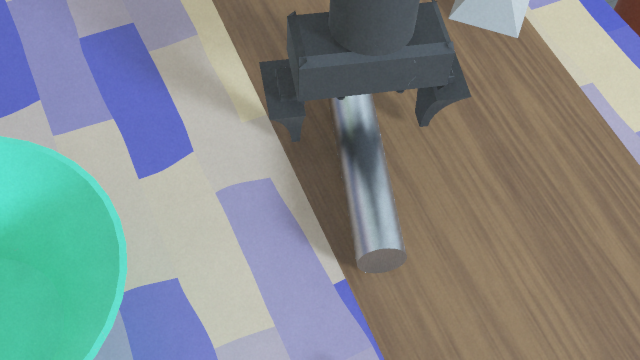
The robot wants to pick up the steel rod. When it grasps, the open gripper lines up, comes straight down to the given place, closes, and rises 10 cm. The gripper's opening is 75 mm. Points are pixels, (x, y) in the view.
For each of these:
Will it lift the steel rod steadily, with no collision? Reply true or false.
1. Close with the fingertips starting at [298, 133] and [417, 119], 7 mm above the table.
true
